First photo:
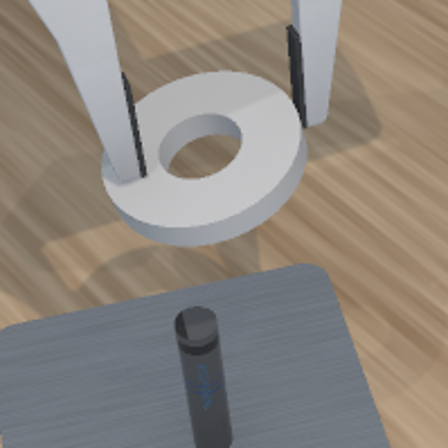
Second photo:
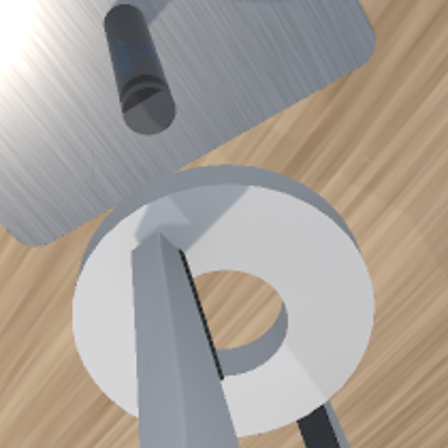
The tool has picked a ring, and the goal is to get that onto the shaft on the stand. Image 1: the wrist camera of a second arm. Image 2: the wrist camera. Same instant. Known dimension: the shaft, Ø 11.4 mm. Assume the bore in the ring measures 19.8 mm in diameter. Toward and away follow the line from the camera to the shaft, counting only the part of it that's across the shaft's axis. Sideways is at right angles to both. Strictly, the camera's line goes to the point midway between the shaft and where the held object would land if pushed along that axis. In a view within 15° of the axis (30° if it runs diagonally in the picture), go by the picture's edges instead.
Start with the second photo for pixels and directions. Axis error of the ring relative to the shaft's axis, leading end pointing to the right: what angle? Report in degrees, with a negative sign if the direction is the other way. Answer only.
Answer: 5

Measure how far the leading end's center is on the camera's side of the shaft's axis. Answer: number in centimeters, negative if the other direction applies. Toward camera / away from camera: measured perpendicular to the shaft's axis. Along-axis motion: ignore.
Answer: -0.77

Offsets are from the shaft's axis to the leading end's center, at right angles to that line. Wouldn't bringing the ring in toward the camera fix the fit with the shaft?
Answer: Yes

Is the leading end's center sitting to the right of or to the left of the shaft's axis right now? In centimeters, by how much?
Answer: right, 0.39 cm

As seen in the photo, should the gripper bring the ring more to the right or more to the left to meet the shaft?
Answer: It should bring it more to the left.

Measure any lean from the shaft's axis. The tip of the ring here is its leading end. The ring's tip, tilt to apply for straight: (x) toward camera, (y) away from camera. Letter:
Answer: x

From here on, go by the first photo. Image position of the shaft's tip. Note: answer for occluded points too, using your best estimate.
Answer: (195, 323)

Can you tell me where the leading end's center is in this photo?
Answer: (208, 166)

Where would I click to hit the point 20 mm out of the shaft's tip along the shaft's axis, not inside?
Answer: (187, 272)

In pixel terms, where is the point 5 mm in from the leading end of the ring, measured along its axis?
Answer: (202, 152)

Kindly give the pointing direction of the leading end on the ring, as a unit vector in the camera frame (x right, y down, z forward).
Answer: [0.20, 0.58, 0.79]

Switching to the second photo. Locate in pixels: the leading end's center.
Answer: (222, 299)

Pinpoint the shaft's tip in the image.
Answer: (149, 111)

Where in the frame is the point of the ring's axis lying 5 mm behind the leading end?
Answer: (223, 317)

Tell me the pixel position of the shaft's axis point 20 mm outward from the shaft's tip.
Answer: (162, 160)

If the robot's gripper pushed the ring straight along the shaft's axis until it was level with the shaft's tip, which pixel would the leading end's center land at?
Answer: (175, 137)

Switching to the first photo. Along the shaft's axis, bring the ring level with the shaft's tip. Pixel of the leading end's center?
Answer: (226, 311)

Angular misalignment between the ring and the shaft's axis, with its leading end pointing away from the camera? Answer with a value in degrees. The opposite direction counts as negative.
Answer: 3
